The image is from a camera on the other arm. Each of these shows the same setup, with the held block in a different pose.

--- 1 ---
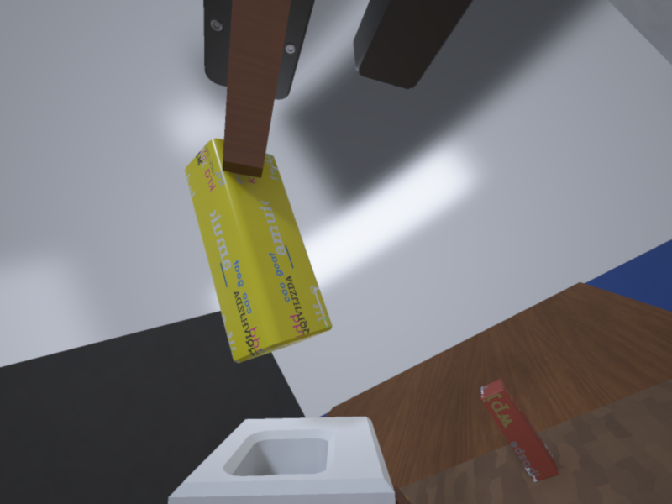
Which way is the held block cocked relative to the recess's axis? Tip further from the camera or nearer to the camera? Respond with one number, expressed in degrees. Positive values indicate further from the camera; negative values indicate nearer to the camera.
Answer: -5
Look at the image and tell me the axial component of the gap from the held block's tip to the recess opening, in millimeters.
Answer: 26.8 mm

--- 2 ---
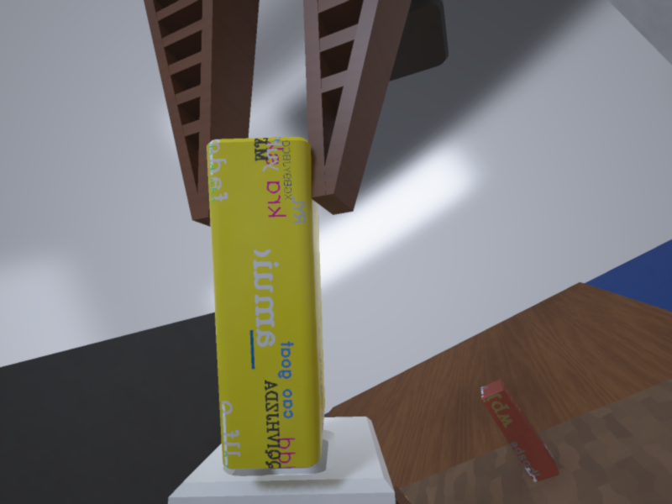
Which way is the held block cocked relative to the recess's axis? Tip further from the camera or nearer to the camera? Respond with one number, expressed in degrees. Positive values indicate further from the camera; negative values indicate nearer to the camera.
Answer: +15
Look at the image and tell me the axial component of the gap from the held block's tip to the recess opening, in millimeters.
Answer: 8.7 mm

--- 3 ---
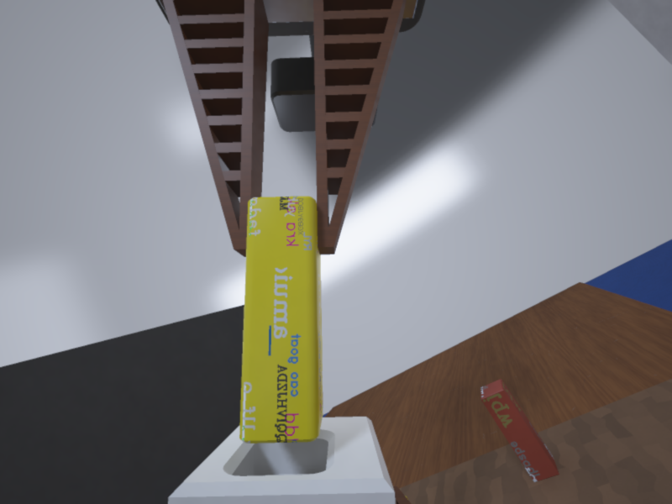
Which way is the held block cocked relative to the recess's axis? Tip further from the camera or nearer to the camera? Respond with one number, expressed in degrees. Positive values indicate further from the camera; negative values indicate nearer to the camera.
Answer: 0
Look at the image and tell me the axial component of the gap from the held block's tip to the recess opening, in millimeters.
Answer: 5.2 mm

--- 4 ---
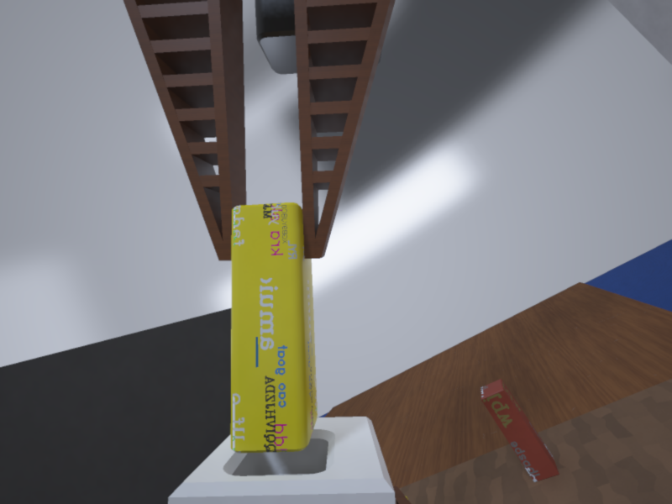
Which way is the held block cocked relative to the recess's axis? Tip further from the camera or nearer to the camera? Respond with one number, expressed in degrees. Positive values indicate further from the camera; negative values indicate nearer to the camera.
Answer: +3
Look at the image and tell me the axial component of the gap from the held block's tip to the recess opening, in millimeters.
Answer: 3.2 mm
